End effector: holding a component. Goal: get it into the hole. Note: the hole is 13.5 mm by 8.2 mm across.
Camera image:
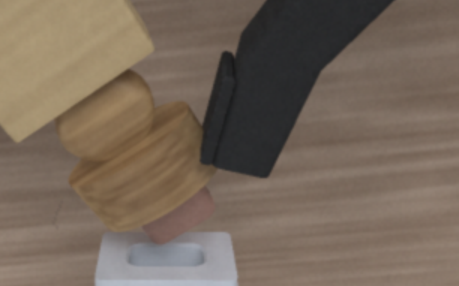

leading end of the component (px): (182, 219)
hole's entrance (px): (166, 254)
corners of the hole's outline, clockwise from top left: (130, 244), (202, 244), (204, 265), (127, 265)
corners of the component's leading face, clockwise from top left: (150, 224), (208, 190), (217, 213), (157, 248)
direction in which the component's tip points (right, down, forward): [0.51, 0.58, 0.64]
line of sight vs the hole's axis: 63°
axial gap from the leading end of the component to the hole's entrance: 0.0061 m
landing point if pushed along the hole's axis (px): (182, 249)
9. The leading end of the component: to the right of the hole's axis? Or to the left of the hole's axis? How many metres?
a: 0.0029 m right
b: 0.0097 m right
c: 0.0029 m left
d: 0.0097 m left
a
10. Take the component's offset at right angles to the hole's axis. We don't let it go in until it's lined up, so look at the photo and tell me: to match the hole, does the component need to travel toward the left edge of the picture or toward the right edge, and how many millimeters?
Toward the left edge, 2.9 mm
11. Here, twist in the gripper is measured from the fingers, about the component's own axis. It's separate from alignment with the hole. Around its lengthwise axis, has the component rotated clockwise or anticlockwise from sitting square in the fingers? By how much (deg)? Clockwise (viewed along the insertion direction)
18° anticlockwise
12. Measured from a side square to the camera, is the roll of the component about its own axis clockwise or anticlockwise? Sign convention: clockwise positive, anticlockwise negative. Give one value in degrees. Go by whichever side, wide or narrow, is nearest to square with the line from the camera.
11
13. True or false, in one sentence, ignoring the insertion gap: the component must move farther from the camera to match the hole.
False, it must not move farther from the camera.
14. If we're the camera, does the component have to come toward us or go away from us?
toward us
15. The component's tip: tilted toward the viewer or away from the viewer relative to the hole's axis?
away
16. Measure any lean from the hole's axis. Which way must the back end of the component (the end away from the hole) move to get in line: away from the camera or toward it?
Away from the camera
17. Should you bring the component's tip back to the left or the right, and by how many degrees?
The left, 30°
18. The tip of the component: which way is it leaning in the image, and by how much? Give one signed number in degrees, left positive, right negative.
-30°
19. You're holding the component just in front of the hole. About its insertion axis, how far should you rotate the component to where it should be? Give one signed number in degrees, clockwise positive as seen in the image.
+7°
